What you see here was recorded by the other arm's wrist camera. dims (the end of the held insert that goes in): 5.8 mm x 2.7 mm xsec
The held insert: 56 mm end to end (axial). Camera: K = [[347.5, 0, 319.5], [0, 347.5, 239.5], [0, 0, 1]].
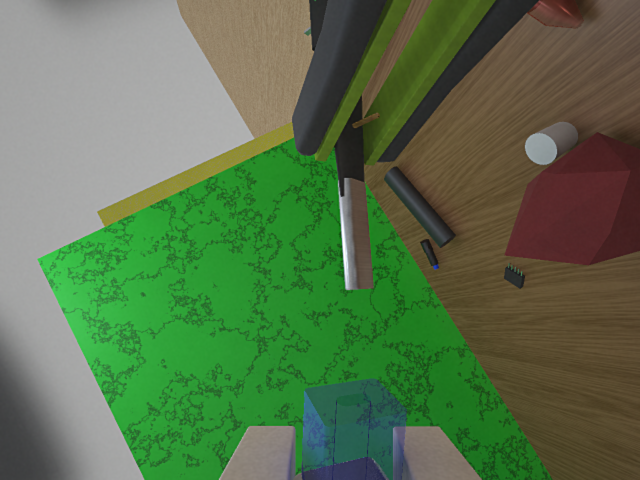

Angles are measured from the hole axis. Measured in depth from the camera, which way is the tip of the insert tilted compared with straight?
Toward the camera

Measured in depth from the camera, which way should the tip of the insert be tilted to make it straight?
Away from the camera

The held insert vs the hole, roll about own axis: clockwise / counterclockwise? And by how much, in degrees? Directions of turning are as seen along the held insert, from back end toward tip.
counterclockwise, 27°

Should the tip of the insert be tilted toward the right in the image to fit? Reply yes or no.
no

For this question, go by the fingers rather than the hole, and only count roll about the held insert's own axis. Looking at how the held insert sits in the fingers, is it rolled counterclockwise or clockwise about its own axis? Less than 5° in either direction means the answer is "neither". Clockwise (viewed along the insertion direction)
counterclockwise

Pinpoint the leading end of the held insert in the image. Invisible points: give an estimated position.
[359, 289]

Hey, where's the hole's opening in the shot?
[353, 399]

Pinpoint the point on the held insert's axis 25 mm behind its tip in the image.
[348, 142]

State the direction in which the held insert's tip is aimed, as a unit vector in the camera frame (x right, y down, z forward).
[0.06, 0.99, -0.15]

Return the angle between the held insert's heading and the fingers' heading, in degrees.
75°

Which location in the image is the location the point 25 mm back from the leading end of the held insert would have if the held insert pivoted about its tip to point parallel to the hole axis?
[369, 129]

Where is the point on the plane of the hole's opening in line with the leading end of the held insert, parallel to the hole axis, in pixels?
[353, 398]
